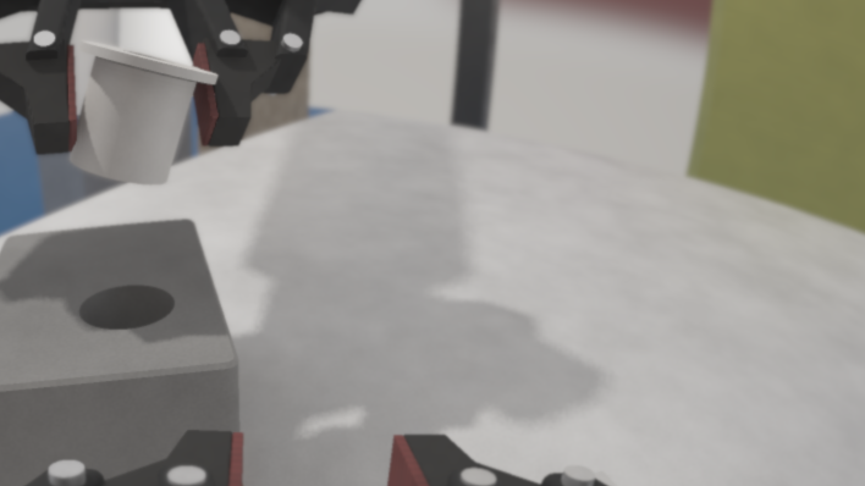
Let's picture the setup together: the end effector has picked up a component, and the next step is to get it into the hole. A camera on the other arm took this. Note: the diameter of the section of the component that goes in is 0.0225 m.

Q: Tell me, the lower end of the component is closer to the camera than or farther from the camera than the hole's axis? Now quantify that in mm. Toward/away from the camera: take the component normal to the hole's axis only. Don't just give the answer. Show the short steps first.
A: Lower end at (118,168), hole at (126,305)
Gap along the axis ≈ 34.4 mm
Pushed straight in, it lands at (130,306)
Its miss has a component of 1.3 px closer to the camera
Scale that way ≈ 1.85 px/mm
Offset = 1.3 / 1.85 = 0.7 mm
So: 0.7 mm closer
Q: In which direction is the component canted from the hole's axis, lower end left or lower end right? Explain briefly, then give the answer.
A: Lower end at (118,168)
20 mm back along its center line: (142,81)
If it were straight, that would be at (113,79)
The difference has a component of 29.1 px right
At about 4.7 px/mm, that's 29.1 / 4.7 = 6.2 mm
Its tail end leans asin(6.2 / 20) = 18° that way, so its lower end points left
So: left
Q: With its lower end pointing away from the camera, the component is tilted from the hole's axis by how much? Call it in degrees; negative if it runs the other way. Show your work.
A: If it were straight, the component would be seen about 76° from end-on
It's seen about 78° from end-on
Its tail end leans 78 - 76 = 2° farther from the camera, so its lower end points closer to the camera
So: -2
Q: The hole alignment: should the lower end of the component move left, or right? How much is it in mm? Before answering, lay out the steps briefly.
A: Lower end at (118,168), hole at (126,305)
Gap along the axis ≈ 34.4 mm
Pushed straight in, it lands at (130,306)
Its miss has a component of 4.0 px right
Scale that way ≈ 4.09 px/mm
Offset = 4.0 / 4.09 = 1.0 mm
So: 1.0 mm left
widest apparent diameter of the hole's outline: 96 px
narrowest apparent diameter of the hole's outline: 43 px
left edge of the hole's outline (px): (79,311)
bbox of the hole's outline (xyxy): [79, 285, 174, 329]
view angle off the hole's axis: 63°
